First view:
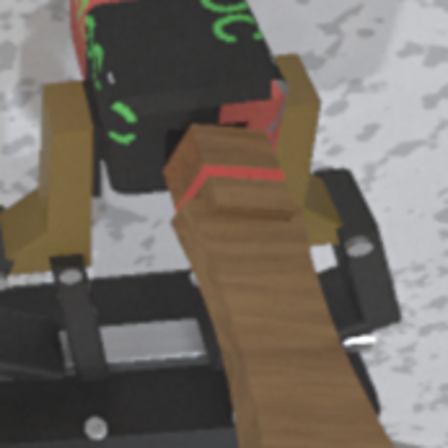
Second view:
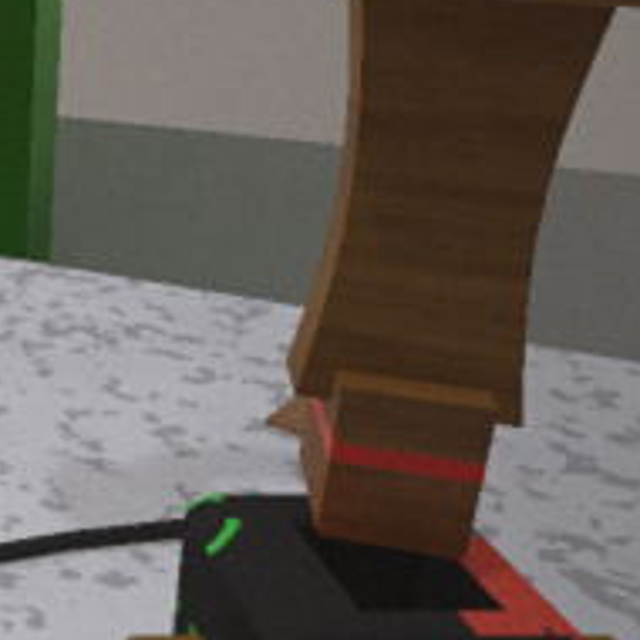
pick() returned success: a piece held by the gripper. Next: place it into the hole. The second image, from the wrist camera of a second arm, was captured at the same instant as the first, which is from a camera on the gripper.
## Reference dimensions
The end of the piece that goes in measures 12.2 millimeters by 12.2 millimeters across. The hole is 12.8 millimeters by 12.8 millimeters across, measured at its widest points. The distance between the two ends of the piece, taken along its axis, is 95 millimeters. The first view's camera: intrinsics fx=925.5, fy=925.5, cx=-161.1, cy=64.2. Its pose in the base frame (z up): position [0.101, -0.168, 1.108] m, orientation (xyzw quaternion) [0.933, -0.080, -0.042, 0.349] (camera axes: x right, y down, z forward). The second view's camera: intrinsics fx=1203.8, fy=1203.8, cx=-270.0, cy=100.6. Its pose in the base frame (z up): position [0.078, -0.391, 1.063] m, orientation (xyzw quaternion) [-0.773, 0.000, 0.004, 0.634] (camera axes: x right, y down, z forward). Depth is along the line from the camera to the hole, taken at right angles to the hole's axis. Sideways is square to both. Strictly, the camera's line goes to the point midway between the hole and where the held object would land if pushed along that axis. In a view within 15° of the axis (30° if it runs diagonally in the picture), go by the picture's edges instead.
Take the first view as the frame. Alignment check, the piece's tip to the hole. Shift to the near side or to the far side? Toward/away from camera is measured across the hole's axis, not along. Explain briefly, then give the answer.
The first view: leading end at (212, 149), hole at (205, 152)
The second view: leading end at (376, 508), hole at (396, 562)
Let g be the gap along the axis, d the offset away from the first view's camera, and s the offset to the right in the first view
s ≈ 1.2 mm
In the first view it looks -0.2 mm out along the axis: 0.79 g + 0.61 d = -0.2
In the second view it looks 4.3 mm out along the axis: 0.86 g - 0.34 d + 0.39 s = 4.3
Solving: g = 2.9 mm, d = -4.0 mm
=> Far side
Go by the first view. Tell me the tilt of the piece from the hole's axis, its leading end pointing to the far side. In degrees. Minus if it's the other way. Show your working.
If it were straight, the piece would be seen about 53° from end-on
It's seen about 56° from end-on
Its rear end leans 56 - 53 = 3° to the far side, so its leading end points to the near side
=> -3
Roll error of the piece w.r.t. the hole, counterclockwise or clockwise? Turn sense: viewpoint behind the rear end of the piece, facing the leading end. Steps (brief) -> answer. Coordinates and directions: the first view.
Across its leading end, its midline runs from (178, 146) to (246, 151)
Matched to the hole, that would run from (175, 153) to (249, 144)
So it's rolled about 17° clockwise
=> Clockwise
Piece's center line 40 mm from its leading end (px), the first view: (294, 388)
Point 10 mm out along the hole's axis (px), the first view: (222, 200)
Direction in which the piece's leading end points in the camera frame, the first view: [0.00, -0.74, 0.68]
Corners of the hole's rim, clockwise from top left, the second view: (295, 521), (427, 521), (509, 608), (362, 608)
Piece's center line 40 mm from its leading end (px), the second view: (453, 108)
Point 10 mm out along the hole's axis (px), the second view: (412, 465)
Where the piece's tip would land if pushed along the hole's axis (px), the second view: (372, 534)
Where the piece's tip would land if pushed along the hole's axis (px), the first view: (207, 136)
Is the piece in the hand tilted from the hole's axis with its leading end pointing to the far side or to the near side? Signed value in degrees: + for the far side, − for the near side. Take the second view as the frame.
3
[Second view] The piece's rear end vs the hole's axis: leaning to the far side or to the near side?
Near side
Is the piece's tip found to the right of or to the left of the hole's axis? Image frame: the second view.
Left
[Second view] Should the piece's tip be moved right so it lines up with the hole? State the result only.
Yes
